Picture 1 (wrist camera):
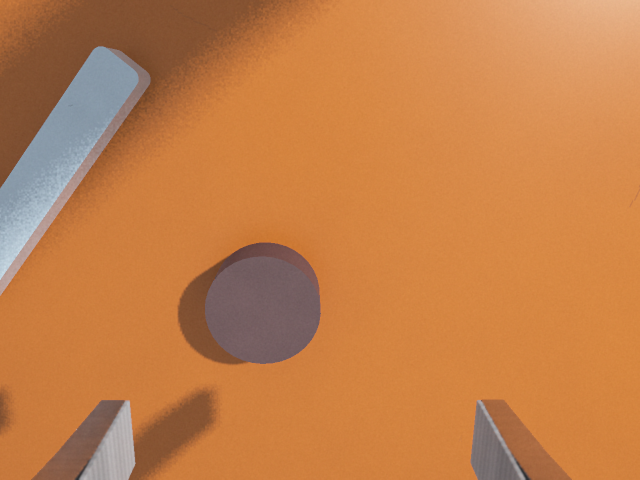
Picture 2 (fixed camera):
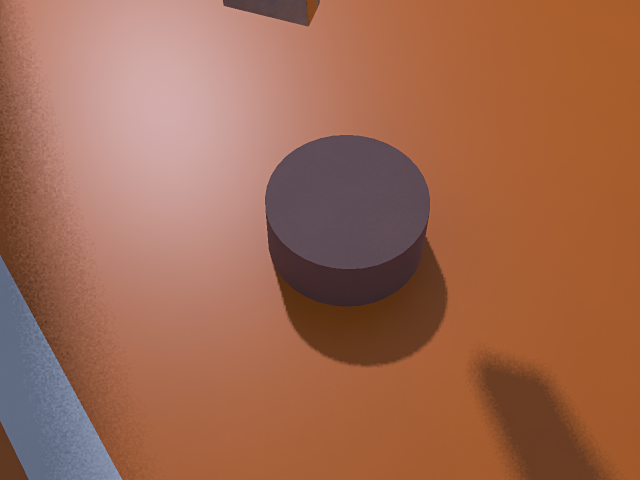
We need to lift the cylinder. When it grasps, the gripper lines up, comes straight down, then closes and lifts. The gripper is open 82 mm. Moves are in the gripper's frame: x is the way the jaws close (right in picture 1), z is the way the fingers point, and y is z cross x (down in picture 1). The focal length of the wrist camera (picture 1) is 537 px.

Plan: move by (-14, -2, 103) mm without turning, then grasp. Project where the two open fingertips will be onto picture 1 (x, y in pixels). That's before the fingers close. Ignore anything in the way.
(174, 277) and (367, 278)

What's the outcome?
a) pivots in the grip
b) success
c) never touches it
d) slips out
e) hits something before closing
b

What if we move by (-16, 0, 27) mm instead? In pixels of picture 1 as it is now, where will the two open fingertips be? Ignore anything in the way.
(107, 374) and (392, 374)

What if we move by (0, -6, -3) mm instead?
(126, 420) and (479, 420)
